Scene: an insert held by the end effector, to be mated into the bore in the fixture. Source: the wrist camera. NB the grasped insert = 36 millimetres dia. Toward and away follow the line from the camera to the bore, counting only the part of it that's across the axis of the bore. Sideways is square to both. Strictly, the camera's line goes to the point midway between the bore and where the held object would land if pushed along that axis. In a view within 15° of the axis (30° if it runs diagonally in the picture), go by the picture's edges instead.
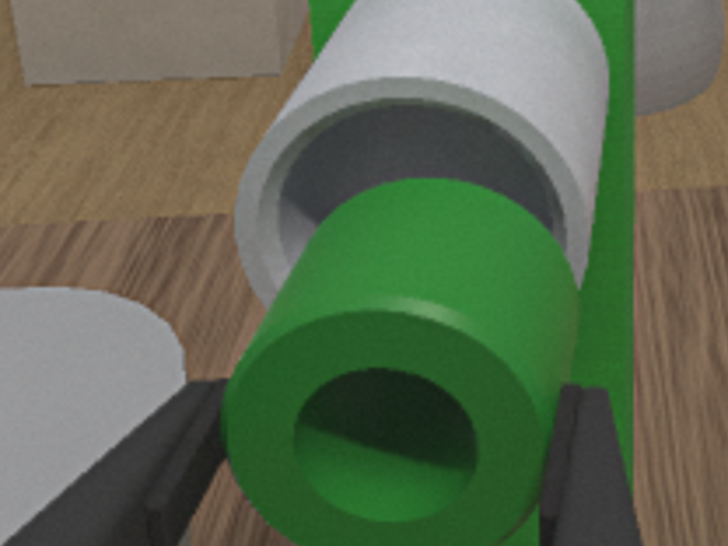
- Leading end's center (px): (437, 304)
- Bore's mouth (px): (413, 236)
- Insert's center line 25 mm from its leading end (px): (388, 439)
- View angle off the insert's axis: 35°
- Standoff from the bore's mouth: 7.3 mm
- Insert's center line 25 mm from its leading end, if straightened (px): (394, 443)
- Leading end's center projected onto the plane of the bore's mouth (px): (447, 272)
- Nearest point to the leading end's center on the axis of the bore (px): (401, 268)
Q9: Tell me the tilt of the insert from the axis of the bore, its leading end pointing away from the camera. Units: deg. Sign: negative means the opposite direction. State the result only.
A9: 1
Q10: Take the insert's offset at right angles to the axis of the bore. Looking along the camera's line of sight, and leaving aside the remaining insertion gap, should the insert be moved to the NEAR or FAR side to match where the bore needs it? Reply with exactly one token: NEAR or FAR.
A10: NEAR
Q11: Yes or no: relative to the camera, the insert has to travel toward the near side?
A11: Yes
